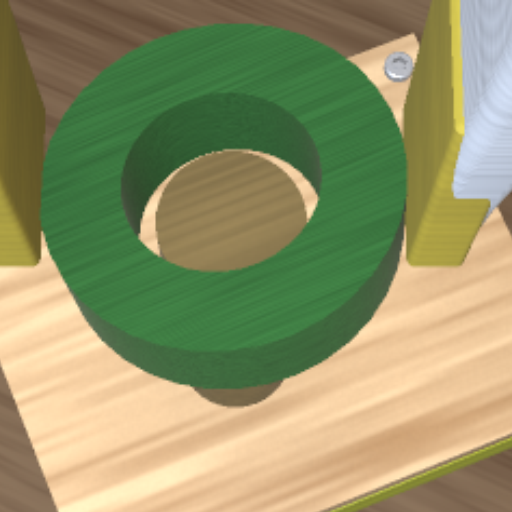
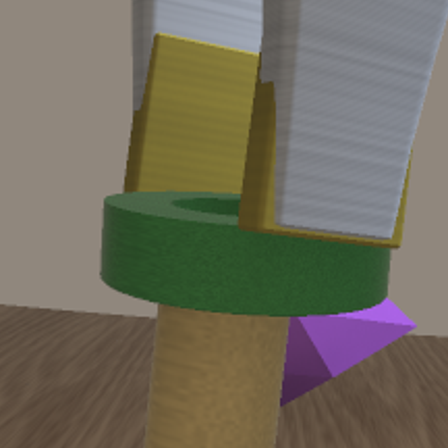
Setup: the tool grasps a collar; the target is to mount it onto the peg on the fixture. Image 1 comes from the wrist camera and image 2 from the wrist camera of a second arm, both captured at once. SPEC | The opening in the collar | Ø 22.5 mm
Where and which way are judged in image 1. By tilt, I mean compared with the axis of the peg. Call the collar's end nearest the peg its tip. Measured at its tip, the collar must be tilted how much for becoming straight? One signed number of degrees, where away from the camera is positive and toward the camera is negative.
+6°
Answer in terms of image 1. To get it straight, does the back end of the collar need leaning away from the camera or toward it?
Toward the camera
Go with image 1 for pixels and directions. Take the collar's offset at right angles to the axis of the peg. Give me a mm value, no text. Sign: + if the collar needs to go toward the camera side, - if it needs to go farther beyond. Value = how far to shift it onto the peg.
-2.6
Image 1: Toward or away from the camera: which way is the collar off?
Toward the camera
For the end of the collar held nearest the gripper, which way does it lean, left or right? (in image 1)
left
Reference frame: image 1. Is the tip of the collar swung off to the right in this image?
Yes.
